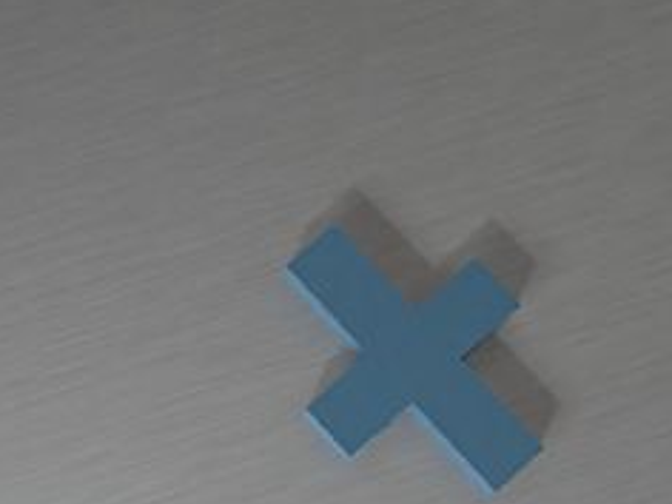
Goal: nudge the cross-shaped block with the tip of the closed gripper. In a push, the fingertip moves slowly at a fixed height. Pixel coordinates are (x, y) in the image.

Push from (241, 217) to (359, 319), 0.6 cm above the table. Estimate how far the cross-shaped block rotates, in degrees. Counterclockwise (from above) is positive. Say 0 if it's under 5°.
0
